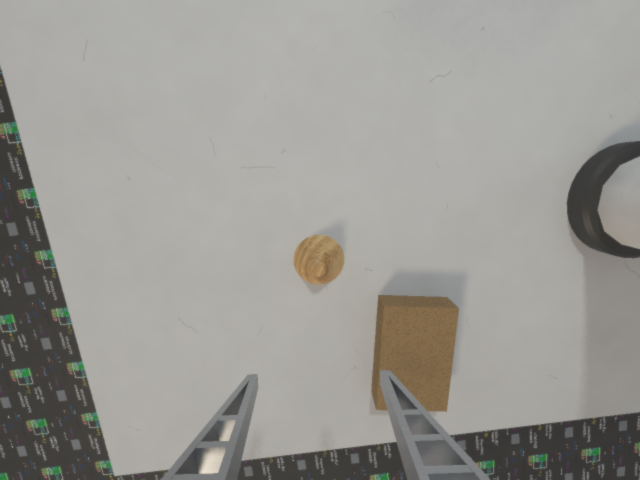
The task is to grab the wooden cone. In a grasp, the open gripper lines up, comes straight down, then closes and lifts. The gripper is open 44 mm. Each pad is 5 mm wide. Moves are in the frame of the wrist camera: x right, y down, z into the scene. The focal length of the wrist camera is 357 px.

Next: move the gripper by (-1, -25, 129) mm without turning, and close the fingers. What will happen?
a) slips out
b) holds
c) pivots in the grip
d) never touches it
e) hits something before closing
d

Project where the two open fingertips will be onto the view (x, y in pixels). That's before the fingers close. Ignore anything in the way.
(287, 275) and (348, 274)
